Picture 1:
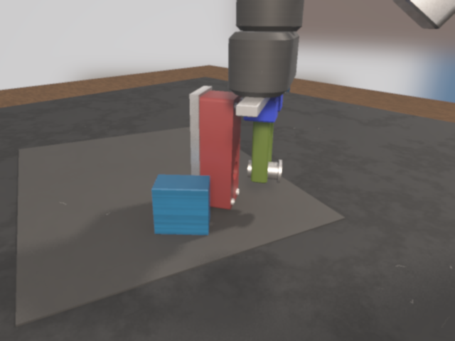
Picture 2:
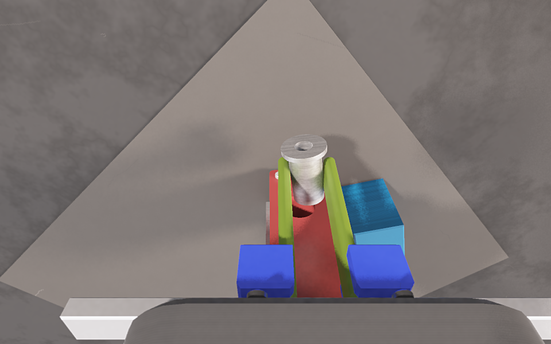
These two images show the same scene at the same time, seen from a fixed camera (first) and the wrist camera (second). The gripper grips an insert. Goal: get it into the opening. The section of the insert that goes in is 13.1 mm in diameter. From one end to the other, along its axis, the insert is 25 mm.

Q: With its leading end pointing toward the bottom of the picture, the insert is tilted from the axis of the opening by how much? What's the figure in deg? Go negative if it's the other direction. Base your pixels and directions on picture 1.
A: +2

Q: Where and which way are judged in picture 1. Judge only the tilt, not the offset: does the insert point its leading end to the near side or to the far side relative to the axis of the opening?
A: Near side

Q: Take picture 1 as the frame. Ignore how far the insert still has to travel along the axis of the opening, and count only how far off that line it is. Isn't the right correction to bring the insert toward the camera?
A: No

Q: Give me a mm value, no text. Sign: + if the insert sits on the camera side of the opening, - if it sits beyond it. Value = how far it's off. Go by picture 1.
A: 5

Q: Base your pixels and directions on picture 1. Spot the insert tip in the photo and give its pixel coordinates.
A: [248, 168]

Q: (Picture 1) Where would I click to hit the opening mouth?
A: [235, 170]

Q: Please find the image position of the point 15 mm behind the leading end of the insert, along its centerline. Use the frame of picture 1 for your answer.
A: [267, 170]

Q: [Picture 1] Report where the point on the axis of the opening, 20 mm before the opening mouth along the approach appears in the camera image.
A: [260, 173]

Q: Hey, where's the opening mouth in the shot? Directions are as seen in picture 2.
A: [298, 206]

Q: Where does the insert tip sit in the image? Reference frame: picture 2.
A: [308, 195]

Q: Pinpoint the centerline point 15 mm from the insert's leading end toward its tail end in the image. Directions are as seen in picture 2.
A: [305, 166]

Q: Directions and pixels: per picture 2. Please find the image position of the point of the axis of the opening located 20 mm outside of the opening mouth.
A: [300, 171]

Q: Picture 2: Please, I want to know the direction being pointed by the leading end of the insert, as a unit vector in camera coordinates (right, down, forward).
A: [0.14, 0.81, 0.58]

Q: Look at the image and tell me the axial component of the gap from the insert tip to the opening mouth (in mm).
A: 10

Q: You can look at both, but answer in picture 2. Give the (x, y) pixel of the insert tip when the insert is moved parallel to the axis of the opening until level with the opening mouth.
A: [307, 213]

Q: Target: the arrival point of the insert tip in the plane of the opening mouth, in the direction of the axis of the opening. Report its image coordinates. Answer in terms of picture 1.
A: [234, 167]

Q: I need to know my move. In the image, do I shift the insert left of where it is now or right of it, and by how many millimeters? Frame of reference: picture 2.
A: Left of it, 4 mm

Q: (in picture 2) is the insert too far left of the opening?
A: no
